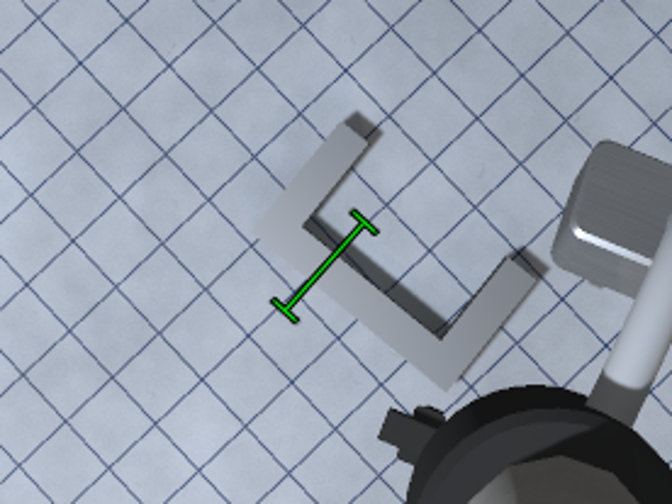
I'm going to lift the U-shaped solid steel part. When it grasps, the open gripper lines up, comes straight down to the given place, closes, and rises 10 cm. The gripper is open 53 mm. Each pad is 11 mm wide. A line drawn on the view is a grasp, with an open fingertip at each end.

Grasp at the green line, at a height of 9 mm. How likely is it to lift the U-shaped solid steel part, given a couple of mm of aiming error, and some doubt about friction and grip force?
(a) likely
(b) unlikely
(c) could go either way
a
